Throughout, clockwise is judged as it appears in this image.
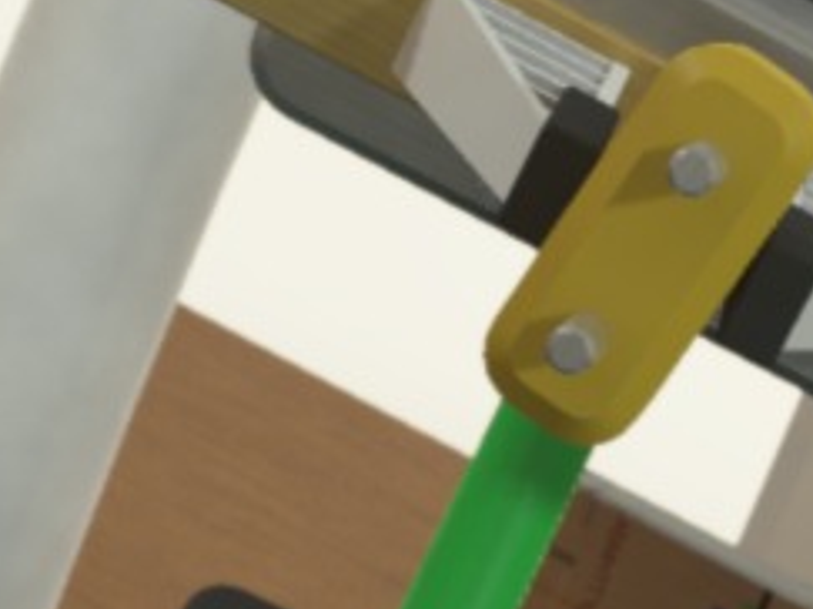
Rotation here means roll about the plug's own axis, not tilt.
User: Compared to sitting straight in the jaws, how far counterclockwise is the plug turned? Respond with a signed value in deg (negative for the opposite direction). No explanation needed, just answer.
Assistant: -7
